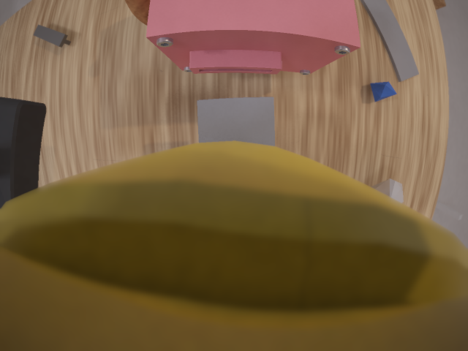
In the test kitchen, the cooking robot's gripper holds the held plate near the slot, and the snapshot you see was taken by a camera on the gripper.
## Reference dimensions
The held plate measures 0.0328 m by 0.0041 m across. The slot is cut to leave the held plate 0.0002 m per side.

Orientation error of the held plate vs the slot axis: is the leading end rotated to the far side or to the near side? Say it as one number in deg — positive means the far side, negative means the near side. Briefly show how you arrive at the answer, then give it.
If it were straight, the held plate would be seen about 84° from end-on
It's seen about 81° from end-on
Its tail end leans 84 - 81 = 3° to the near side, so its leading end points to the far side
Answer: 3

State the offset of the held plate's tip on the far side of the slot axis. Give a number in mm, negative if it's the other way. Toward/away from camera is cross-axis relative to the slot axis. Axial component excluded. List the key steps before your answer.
Leading end at (235, 98), slot at (235, 70)
Gap along the axis ≈ 13.9 mm
Pushed straight in, it lands at (235, 67)
Its miss has a component of 2.2 px to the near side
Scale that way ≈ 0.53 px/mm
Offset = 2.2 / 0.53 = 4.2 mm
Answer: -4.2

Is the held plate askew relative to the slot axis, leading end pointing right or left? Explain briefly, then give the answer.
Leading end at (235, 98)
10 mm back along its center line: (236, 121)
If it were straight, that would be at (235, 121)
The difference has a component of 0.9 px right
At about 2.31 px/mm, that's 0.9 / 2.31 = 0.4 mm
Its tail end leans asin(0.4 / 10) = 2° that way, so its leading end points left
Answer: Left

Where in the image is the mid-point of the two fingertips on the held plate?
(239, 209)

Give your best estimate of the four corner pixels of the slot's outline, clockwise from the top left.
(198, 69), (272, 70), (270, 72), (200, 71)

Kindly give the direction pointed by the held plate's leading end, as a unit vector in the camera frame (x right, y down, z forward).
[-0.03, -0.98, -0.21]
